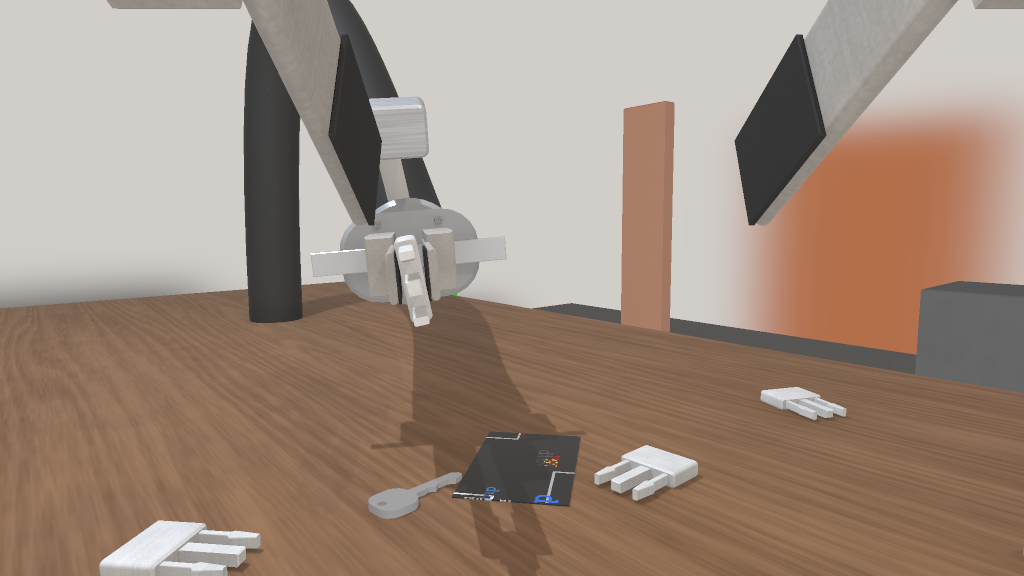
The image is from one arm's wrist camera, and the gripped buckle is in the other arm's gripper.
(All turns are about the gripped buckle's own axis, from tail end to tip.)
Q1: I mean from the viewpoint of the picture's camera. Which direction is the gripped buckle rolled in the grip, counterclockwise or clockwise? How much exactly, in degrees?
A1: counterclockwise, 6.8 deg

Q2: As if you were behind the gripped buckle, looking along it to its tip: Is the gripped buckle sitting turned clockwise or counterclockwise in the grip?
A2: clockwise

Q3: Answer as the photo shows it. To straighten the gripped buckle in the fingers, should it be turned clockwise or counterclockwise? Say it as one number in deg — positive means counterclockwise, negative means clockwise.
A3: -6.8
